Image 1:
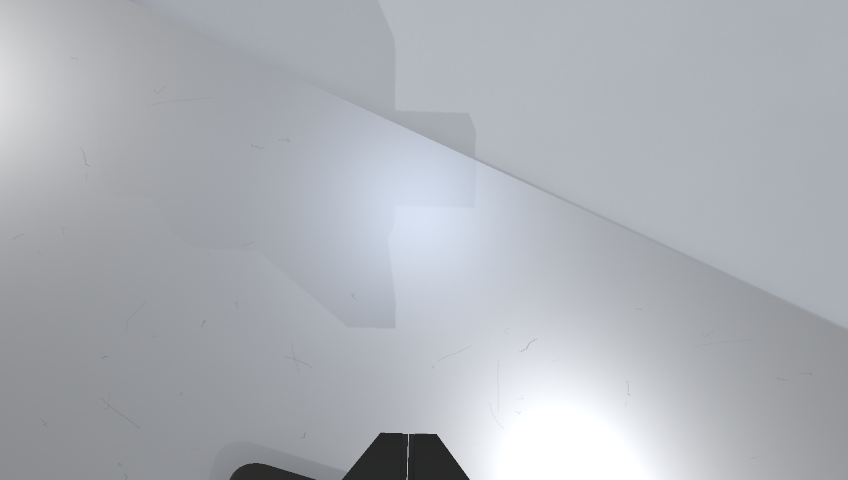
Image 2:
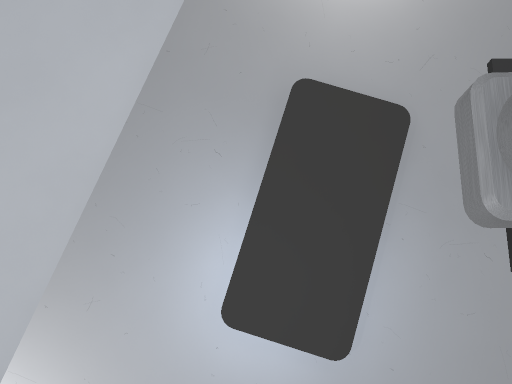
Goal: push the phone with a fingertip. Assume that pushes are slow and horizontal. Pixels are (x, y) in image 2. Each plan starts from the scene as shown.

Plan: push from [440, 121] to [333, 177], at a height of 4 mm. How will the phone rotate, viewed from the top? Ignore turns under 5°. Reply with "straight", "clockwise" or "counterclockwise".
counterclockwise

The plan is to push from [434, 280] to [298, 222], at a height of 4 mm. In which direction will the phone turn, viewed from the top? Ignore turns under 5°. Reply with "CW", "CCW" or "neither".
CW

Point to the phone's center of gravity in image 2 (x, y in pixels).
[318, 212]

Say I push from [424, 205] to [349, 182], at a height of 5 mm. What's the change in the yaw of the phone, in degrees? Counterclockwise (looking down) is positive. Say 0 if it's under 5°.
17

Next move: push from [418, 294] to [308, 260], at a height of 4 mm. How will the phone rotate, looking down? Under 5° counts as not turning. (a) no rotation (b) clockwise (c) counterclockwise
b

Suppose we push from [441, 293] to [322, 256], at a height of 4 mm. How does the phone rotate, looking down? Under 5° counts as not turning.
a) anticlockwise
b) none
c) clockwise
c

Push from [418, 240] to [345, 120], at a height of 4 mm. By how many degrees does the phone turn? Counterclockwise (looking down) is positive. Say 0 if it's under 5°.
25

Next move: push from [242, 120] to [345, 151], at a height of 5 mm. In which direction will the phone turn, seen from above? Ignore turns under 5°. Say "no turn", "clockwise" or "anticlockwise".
clockwise

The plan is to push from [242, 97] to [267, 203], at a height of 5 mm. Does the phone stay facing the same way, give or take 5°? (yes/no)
no

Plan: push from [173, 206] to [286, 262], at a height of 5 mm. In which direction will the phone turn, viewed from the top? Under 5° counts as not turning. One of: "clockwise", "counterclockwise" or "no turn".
counterclockwise

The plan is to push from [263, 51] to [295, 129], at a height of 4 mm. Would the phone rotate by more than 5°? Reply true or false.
true
